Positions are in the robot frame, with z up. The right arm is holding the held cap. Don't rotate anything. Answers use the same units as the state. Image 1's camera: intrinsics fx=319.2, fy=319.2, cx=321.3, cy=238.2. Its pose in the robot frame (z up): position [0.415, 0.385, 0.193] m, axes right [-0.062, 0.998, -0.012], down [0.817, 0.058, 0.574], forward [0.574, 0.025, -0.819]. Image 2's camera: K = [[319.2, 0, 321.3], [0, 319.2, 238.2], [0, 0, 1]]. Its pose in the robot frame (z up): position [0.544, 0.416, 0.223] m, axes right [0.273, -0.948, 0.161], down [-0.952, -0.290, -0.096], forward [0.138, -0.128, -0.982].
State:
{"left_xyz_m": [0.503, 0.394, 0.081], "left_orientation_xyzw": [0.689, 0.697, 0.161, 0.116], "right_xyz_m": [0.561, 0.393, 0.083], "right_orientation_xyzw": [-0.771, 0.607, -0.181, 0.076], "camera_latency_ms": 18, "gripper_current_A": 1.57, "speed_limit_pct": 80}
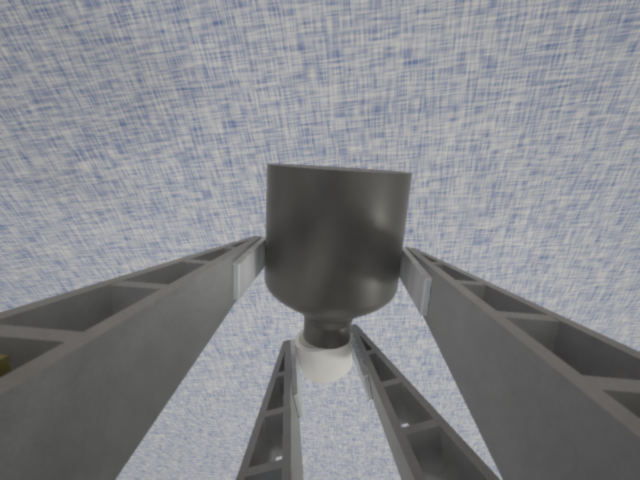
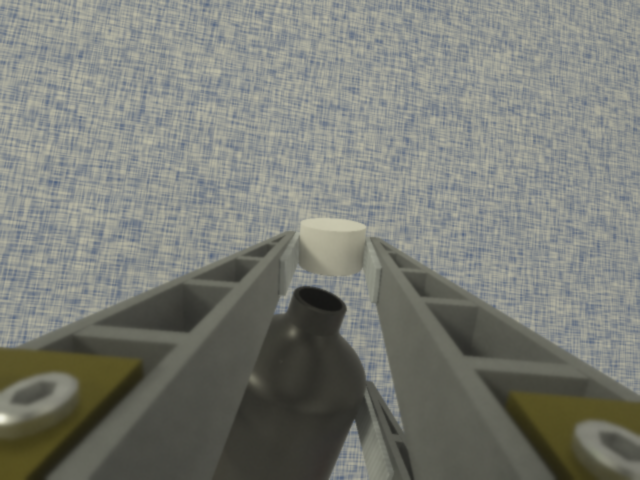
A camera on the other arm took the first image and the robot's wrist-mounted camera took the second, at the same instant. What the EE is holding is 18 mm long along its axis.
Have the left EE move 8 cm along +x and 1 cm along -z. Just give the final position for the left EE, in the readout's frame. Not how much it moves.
[0.583, 0.394, 0.071]
